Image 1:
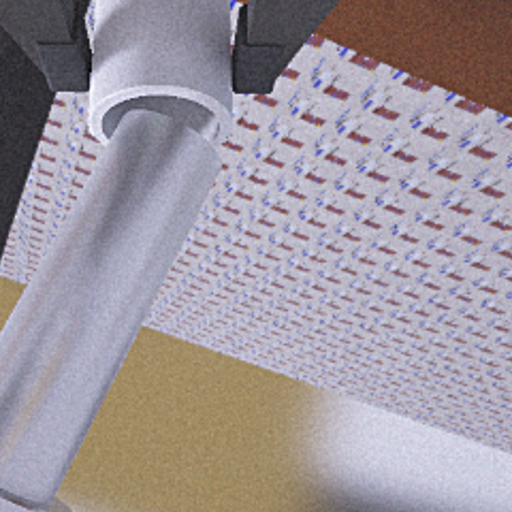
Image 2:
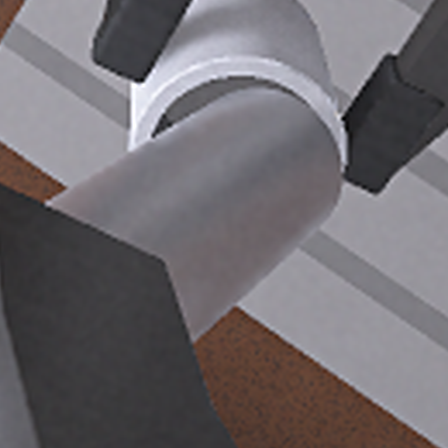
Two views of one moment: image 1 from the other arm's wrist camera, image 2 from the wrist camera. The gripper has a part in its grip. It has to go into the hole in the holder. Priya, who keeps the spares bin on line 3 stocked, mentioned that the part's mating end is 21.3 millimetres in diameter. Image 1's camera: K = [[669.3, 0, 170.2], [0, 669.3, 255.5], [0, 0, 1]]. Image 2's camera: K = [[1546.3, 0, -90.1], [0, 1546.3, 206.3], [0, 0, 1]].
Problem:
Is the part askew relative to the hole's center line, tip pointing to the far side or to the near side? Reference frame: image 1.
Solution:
Near side
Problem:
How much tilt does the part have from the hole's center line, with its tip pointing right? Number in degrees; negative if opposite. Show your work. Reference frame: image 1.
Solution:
Tip at [171, 144]
50 mm back along its center line: [44, 381]
If it were straight, that would be at [166, 410]
The difference has a component of 124.8 px left
At about 5.9 px/mm, that's 124.8 / 5.9 = 21.2 mm
Its tail end leans asin(21.2 / 50) = 25° that way, so its tip points right
=> +25
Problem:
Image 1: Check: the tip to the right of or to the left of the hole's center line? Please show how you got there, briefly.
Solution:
Tip at [171, 144], hole at [160, 128]
Gap along the axis ≈ 4.6 mm
Pushed straight in, it lands at [172, 123]
Its miss has a component of 11.5 px right
Scale that way ≈ 5.11 px/mm
Offset = 11.5 / 5.11 = 2.3 mm
=> Right
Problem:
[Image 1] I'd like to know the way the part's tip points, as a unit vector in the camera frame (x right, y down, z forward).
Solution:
[0.44, -0.86, 0.25]
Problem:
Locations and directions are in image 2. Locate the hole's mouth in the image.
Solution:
[237, 156]
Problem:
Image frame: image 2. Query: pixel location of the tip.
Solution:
[261, 168]
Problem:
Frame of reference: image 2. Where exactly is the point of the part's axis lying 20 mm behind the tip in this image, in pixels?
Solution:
[203, 211]
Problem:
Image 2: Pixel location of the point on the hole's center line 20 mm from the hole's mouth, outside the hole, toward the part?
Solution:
[245, 227]
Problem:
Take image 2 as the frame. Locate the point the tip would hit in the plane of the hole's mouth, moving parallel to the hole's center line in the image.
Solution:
[259, 152]
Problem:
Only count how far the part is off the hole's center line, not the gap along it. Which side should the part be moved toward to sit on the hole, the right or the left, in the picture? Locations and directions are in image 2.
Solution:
left
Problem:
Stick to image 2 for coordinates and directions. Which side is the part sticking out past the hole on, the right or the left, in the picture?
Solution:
right
